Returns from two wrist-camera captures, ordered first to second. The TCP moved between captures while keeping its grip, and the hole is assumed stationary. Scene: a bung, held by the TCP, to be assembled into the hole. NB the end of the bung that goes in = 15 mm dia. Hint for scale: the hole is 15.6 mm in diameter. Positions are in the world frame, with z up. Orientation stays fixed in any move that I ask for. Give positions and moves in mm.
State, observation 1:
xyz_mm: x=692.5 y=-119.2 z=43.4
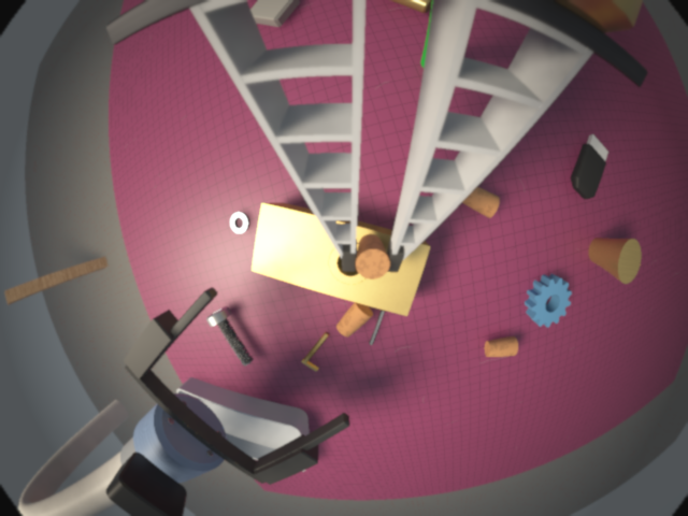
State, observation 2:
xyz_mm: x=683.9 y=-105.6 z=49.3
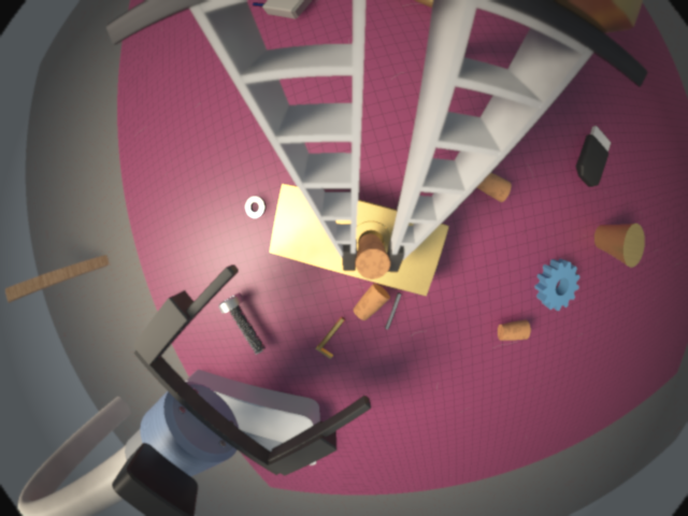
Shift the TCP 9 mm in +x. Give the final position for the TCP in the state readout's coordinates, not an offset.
x=692.9 y=-105.6 z=49.3
